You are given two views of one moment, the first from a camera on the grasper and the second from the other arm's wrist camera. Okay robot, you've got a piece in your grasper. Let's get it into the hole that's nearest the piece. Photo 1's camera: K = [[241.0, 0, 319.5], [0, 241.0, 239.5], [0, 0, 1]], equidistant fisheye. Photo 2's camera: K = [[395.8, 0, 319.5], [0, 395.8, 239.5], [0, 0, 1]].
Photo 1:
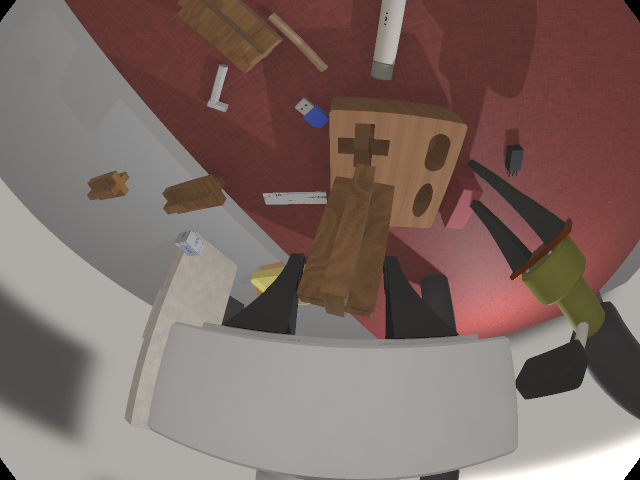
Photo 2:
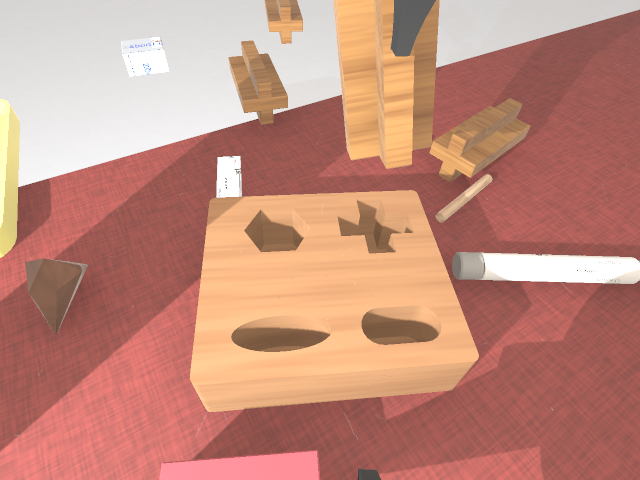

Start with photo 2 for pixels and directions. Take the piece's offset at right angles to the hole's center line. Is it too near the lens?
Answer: No
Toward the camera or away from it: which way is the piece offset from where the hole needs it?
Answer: Away
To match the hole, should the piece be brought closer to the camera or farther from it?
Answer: Closer
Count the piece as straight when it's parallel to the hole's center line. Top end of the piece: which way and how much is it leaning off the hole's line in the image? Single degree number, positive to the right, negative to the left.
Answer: -12°
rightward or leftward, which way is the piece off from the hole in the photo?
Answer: leftward
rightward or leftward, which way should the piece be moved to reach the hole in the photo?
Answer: rightward
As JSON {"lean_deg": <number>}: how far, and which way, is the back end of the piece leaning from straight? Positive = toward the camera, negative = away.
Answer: {"lean_deg": -8}
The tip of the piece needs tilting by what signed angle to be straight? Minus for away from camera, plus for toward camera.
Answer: -8°
